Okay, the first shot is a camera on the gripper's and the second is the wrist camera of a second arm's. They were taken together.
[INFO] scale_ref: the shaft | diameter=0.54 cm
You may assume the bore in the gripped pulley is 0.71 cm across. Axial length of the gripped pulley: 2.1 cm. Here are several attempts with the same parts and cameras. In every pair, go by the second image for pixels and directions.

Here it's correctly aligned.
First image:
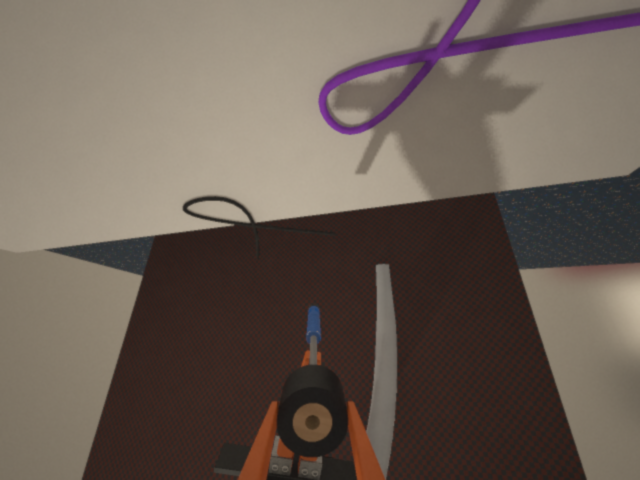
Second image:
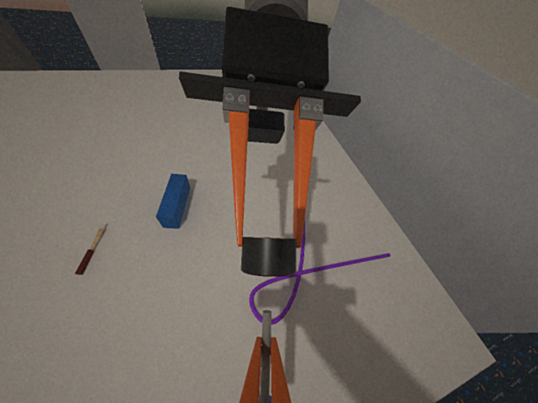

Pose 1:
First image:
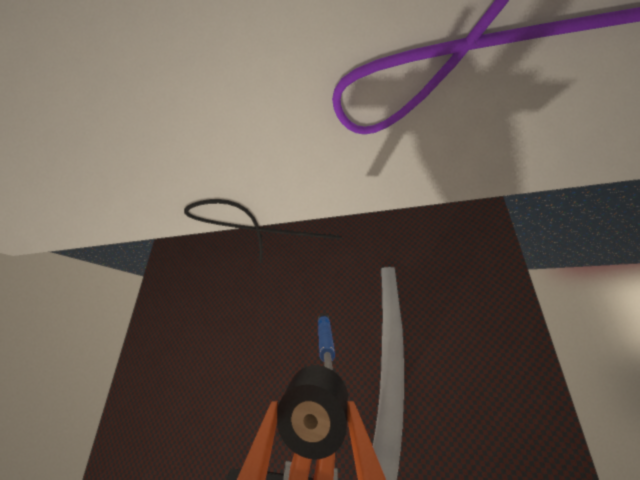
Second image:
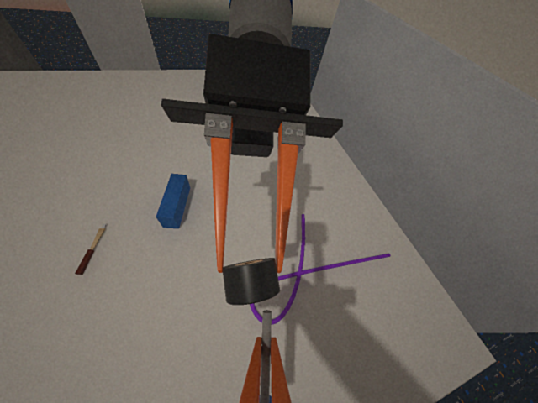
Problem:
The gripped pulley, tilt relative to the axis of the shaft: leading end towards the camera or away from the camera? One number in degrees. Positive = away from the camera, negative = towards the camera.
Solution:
-3

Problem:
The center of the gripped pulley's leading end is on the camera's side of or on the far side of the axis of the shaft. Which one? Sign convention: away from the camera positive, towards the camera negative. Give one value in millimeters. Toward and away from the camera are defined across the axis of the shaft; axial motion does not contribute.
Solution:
4.3
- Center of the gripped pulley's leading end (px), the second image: (253,296)
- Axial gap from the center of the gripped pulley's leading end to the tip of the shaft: 7.4 mm

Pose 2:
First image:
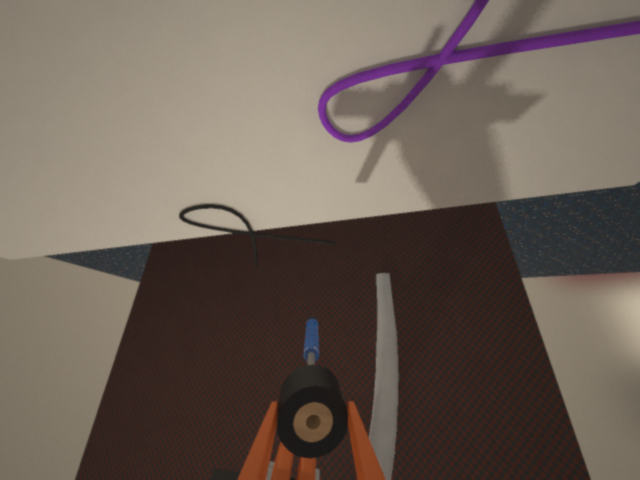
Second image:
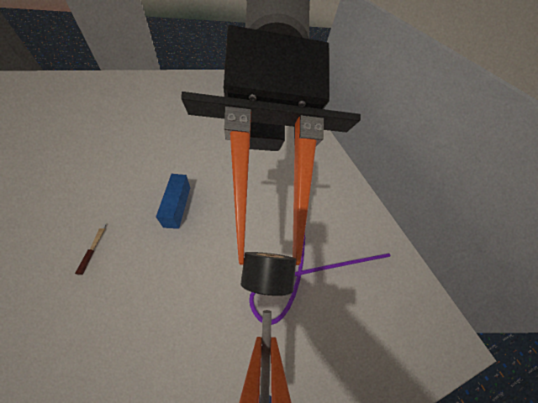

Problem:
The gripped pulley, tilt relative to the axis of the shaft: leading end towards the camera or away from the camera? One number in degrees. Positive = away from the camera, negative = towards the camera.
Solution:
-1

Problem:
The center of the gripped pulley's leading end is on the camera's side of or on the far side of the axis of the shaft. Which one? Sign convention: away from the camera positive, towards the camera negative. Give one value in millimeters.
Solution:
6.6
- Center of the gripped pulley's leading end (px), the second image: (266,287)
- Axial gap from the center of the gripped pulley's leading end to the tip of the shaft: 12.0 mm
